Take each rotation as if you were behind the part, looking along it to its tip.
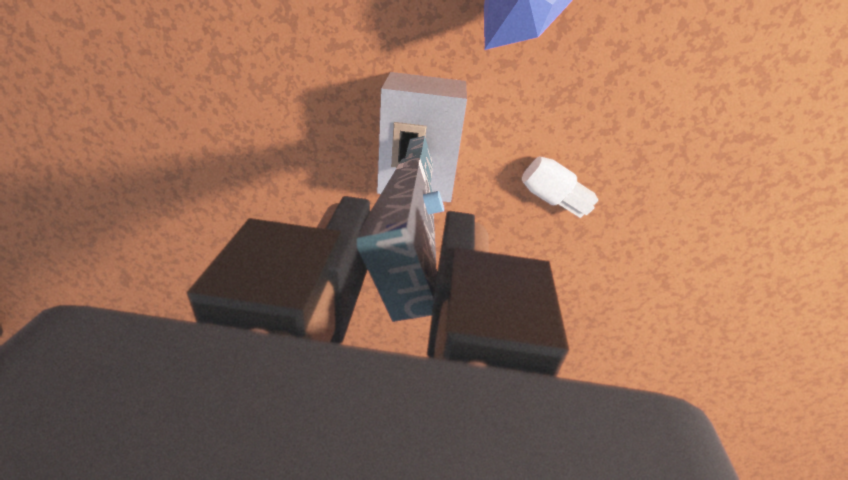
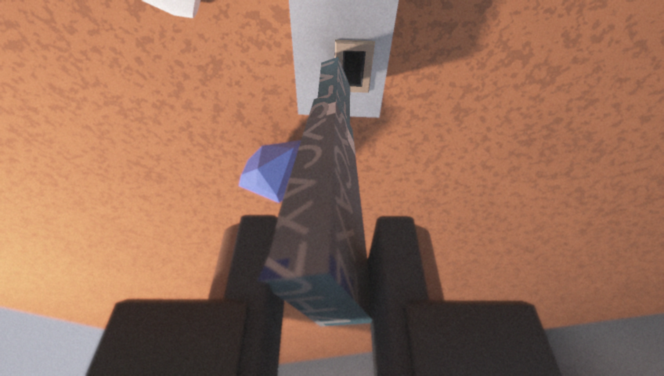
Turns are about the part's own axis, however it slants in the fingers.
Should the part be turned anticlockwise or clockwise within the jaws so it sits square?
Clockwise
